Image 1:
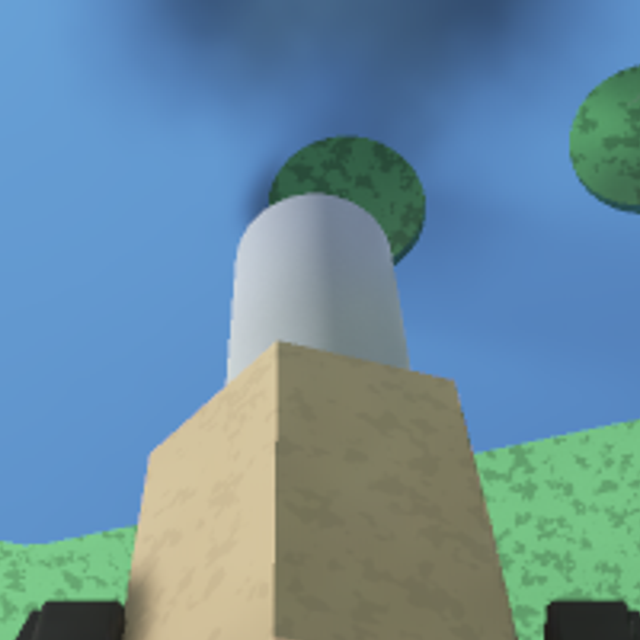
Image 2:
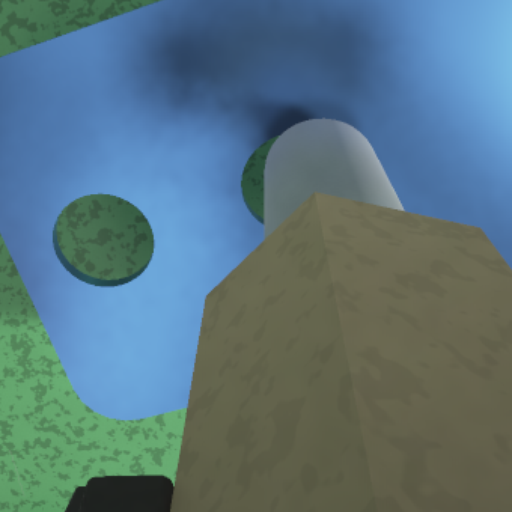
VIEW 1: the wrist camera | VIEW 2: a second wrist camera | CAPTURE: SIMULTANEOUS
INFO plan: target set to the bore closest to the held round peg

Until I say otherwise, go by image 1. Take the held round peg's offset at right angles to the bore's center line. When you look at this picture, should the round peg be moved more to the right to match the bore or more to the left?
right

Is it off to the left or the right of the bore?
left

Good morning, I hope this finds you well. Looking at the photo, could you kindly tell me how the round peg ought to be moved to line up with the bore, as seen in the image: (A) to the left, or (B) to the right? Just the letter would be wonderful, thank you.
B

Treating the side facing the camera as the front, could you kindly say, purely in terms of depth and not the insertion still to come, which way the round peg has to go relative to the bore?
Toward the front

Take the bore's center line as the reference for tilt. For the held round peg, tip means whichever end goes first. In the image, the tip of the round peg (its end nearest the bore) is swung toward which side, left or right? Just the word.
left
